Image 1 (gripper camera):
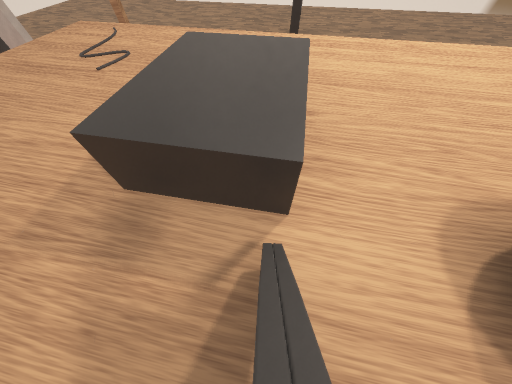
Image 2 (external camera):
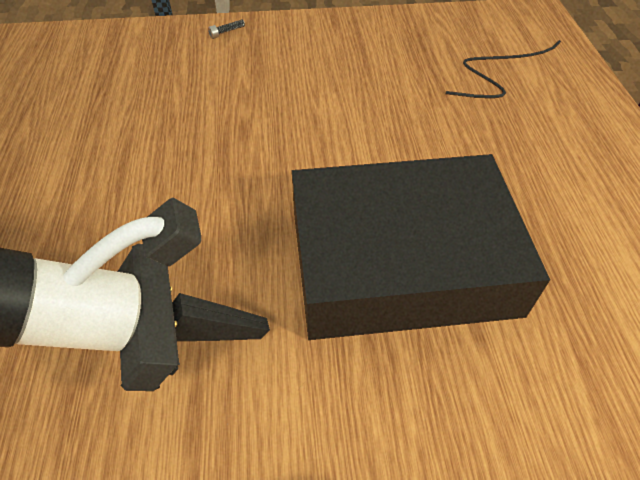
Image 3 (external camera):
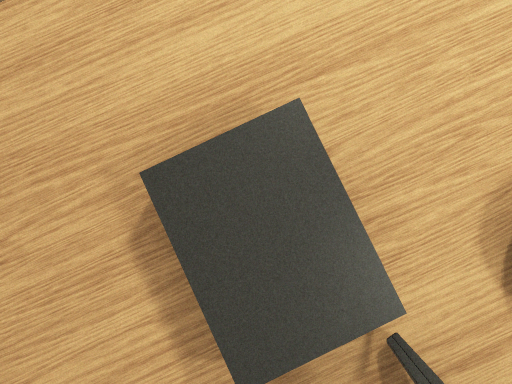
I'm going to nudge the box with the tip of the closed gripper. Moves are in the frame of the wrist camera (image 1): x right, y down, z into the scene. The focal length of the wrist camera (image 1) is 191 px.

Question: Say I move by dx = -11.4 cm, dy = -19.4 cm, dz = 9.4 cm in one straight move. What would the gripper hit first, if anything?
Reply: The box

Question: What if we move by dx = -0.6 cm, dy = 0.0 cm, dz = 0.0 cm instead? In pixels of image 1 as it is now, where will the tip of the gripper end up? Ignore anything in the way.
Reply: (263, 251)

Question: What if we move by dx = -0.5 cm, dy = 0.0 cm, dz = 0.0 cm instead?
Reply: (265, 251)

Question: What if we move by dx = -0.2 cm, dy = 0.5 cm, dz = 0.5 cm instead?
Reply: (268, 256)

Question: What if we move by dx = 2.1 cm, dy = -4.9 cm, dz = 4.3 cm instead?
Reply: (289, 187)
